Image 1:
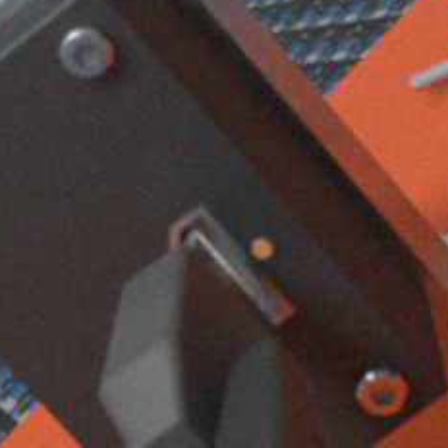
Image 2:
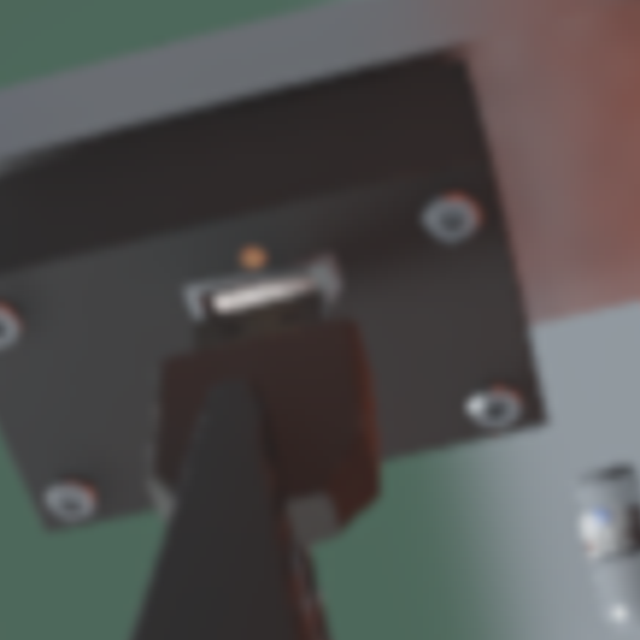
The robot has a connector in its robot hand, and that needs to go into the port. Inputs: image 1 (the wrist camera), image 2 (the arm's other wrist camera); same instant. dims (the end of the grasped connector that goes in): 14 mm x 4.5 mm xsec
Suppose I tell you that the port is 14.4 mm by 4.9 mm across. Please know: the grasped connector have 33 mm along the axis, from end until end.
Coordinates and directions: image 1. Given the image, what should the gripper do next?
It's lined up and straight, so push it straight in.
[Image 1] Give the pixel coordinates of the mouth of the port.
(224, 276)
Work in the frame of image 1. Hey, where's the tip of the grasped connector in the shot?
(222, 292)
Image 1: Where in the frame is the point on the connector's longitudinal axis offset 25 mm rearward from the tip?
(210, 432)
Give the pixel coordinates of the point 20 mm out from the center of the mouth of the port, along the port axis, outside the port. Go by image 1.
(216, 378)
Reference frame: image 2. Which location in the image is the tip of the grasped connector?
(264, 318)
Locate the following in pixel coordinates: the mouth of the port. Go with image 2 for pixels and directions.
(266, 296)
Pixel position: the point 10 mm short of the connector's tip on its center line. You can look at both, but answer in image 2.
(265, 375)
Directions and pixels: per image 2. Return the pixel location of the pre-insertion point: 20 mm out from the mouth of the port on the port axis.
(268, 411)
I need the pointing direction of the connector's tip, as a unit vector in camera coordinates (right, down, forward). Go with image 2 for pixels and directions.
[0.00, -0.59, 0.81]
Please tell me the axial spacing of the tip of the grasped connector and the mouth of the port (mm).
4.0 mm
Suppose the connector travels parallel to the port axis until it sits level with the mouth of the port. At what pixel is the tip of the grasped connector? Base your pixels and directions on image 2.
(264, 297)
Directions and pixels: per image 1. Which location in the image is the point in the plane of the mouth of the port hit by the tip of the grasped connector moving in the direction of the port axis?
(223, 274)
